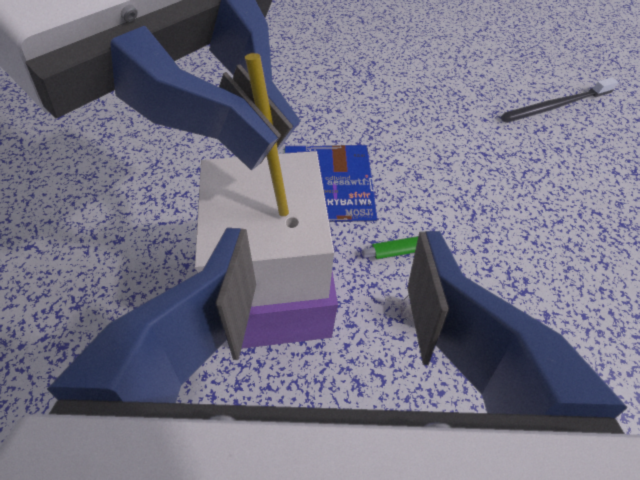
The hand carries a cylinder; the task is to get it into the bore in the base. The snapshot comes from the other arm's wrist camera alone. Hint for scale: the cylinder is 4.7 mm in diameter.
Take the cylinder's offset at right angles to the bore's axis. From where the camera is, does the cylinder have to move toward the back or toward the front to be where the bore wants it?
front

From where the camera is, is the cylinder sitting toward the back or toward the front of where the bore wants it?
back

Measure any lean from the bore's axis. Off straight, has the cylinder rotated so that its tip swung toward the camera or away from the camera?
Toward the camera

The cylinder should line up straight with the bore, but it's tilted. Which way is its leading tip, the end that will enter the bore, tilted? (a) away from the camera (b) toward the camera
b

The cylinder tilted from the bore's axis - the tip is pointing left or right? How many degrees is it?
right, 4°
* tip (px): [284, 212]
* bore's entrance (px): [291, 222]
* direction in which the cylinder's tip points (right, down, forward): [0.06, 0.64, 0.76]
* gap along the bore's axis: 2.8 mm
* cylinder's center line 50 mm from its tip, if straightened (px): [274, 126]
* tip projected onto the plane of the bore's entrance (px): [284, 216]
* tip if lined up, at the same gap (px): [291, 218]
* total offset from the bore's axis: 4.8 mm
